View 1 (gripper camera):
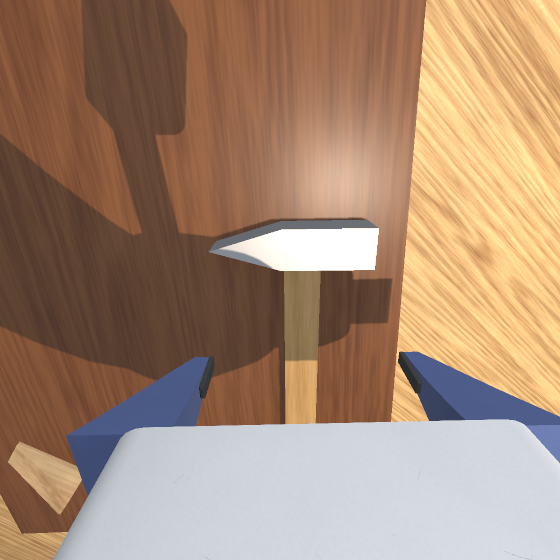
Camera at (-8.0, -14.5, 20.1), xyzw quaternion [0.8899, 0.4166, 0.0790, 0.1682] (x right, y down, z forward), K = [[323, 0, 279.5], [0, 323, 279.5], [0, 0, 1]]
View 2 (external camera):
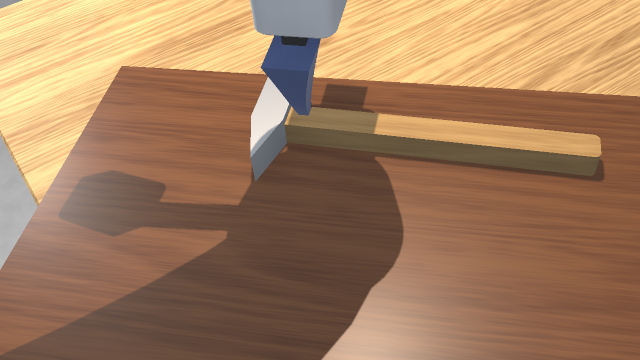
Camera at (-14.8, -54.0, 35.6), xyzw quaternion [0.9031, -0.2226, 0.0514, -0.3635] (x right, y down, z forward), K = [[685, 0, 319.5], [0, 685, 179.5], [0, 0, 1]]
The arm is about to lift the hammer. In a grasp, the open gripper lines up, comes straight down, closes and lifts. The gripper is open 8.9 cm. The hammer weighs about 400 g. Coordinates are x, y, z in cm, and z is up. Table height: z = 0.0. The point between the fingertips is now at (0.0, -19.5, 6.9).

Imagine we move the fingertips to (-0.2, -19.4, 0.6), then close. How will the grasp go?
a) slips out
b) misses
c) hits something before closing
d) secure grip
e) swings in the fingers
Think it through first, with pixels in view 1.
Open fingertips: (232, 301) and (366, 298)
Their height above the table: 0.6 cm
Way in: clear.
The fingers overlap it by 1.2 cm from their tips.
Width at the pads: 2.1 cm
Once gripped, the pads press on it head-on.
Weight: about 400 g
Center of mass: (306, 270), 2.3 cm horizontally from the middle of where it's gripped
The pads can hold that.
Answer: d
